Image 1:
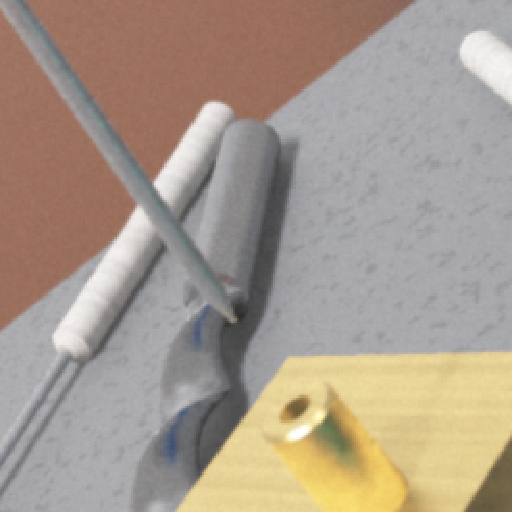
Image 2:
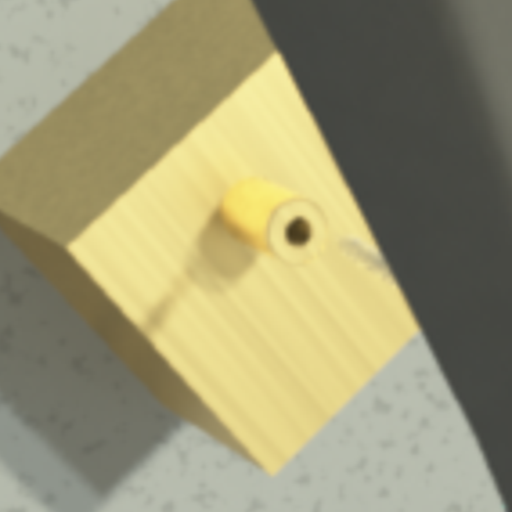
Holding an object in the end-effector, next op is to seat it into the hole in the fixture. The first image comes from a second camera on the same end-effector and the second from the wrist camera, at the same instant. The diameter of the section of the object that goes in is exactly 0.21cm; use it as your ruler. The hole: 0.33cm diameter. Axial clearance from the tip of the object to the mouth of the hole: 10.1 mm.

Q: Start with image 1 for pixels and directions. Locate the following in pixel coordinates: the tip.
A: (234, 321)
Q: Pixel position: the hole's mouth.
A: (295, 408)
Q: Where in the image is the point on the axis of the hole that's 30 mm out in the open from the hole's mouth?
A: (78, 141)
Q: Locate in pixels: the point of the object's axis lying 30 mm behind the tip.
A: (31, 30)
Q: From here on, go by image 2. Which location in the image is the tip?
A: (336, 237)
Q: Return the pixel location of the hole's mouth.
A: (298, 232)
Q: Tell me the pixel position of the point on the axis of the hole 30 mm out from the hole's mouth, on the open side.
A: (445, 300)
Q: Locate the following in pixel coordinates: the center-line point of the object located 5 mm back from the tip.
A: (357, 250)
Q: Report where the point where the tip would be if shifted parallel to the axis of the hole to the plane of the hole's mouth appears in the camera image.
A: (290, 216)
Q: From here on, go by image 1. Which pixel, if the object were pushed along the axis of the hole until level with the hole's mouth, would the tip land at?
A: (308, 412)
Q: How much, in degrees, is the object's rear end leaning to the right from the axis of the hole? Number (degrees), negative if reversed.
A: +4.1
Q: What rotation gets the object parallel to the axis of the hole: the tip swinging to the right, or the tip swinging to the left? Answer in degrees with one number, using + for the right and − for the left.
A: +4.1
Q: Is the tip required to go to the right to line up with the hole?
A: no
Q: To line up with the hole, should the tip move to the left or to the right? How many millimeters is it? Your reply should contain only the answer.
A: left, 1 mm
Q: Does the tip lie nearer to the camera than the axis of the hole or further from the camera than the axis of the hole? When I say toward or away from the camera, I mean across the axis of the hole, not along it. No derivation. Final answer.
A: nearer
